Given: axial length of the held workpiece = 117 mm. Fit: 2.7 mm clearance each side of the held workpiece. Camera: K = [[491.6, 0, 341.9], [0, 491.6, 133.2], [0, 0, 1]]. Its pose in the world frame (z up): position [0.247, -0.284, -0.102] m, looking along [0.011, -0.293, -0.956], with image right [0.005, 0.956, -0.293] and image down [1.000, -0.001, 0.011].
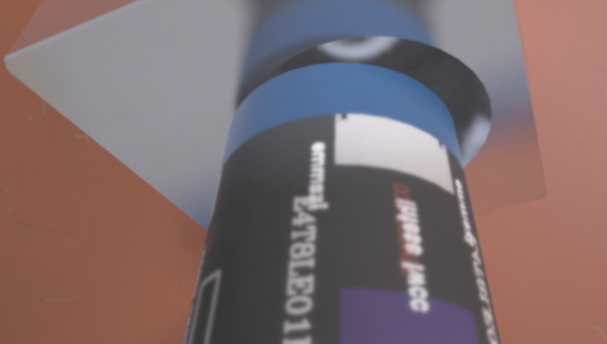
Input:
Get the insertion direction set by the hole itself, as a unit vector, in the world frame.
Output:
[-0.75, -0.20, -0.63]
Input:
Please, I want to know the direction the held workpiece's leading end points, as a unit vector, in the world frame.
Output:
[-0.73, -0.20, -0.66]
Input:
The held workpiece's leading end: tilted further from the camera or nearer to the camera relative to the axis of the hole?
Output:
further
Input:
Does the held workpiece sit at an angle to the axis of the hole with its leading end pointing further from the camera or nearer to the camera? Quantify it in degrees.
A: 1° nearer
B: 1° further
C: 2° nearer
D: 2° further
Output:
D
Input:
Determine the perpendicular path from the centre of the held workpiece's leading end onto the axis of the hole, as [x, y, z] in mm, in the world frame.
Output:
[-0.1, 5.8, -1.7]
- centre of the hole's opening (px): (368, 133)
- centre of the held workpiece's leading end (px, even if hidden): (342, 143)
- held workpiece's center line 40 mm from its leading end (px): (342, 317)
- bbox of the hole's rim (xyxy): [247, 36, 491, 199]
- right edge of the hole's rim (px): (489, 128)
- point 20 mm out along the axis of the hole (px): (372, 207)
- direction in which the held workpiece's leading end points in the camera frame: [0.00, -0.74, 0.68]
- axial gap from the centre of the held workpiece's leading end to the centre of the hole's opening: 2.9 mm
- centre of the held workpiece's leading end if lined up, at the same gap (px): (369, 142)
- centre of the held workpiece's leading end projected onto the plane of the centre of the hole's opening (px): (342, 134)
